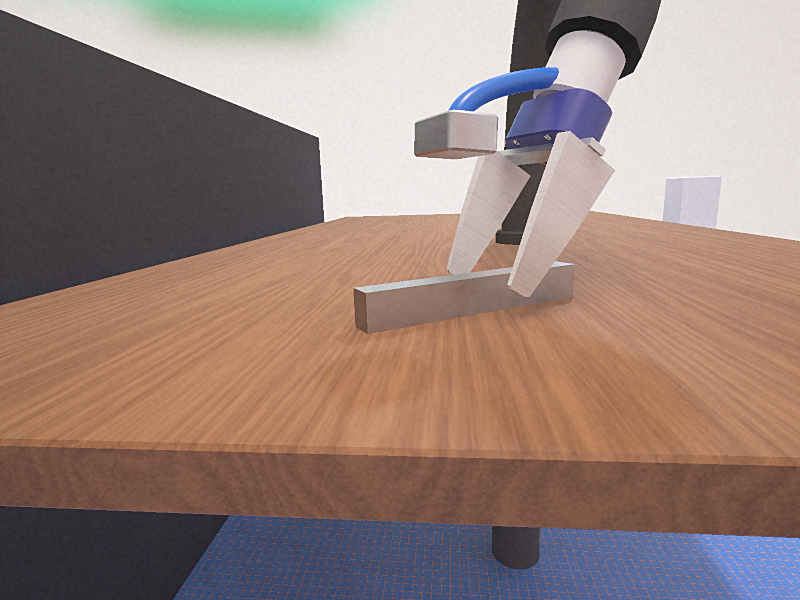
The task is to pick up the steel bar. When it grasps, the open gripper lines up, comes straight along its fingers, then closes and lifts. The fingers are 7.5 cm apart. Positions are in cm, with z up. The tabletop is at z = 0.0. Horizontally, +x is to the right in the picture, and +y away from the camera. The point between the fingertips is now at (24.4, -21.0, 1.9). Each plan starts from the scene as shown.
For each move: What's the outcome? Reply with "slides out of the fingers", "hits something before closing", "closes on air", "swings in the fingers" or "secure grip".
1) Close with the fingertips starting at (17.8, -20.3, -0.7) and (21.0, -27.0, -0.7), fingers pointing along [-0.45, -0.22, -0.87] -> hits something before closing
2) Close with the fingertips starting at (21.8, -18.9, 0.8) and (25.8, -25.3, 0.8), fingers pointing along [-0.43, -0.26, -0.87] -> secure grip
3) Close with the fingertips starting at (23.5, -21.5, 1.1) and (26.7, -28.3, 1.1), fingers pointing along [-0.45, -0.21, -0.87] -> hits something before closing
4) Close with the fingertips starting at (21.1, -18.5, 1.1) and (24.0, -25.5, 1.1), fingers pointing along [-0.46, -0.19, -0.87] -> secure grip
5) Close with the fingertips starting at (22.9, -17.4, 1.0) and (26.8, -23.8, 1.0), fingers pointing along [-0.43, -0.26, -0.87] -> secure grip
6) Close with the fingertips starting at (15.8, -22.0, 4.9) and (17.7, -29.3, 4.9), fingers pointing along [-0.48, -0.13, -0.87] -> closes on air
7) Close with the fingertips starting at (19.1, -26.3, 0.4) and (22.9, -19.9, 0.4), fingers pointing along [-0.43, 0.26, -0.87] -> hits something before closing
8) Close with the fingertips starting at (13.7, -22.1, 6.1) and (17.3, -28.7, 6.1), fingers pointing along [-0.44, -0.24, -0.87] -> closes on air
